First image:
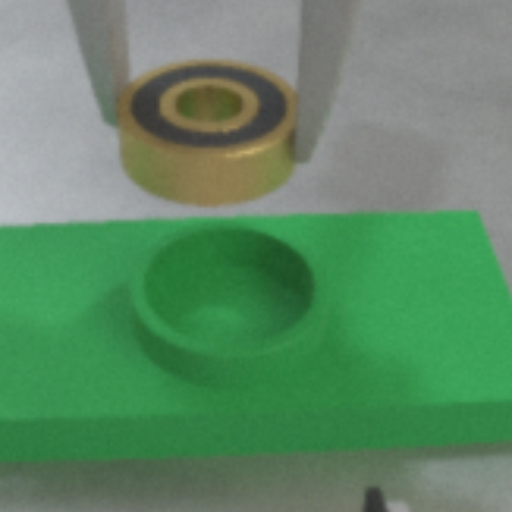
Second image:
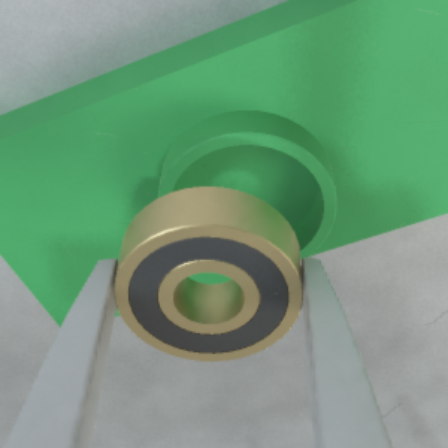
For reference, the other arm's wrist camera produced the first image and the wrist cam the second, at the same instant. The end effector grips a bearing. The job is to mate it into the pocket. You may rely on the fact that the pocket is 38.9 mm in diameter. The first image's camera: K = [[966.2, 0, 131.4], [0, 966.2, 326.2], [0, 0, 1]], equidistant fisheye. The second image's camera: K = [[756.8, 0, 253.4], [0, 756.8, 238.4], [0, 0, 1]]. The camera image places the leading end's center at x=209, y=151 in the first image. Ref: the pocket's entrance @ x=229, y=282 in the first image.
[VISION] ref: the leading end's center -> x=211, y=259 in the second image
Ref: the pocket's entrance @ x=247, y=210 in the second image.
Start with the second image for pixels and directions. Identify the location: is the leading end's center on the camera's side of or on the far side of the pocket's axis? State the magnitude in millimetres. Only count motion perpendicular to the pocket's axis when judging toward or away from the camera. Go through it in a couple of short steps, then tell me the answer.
The second image: leading end at x=211, y=259, pocket at x=247, y=210
The first image: leading end at x=209, y=151, pocket at x=229, y=282
Let g be the gap along the axis, d the offset away from the second image's camera, and s the offset to the right in the second image
s ≈ -8.1 mm
In the second image it looks 10.5 mm out along the axis: 0.6 g + 0.8 d + 0.03 s = 10.5
In the first image it looks 28.0 mm out along the axis: 0.74 g - 0.64 d - 0.23 s = 28.0
Solving: g = 28.5 mm, d = -7.9 mm
Final answer: Camera's side, 7.9 mm
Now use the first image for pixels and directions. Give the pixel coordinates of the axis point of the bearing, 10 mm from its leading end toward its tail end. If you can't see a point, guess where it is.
x=209, y=112
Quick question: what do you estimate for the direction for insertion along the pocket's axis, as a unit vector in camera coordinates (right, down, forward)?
[0.05, 0.70, 0.71]
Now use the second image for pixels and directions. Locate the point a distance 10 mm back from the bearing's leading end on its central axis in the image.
x=209, y=291
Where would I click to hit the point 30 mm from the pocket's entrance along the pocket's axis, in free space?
x=247, y=292
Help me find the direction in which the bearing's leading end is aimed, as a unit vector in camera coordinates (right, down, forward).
[-0.01, -0.63, 0.77]
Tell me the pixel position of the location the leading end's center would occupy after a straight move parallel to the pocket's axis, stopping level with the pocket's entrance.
x=215, y=183
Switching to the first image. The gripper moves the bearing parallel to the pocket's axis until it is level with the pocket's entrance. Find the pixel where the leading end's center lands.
x=209, y=251
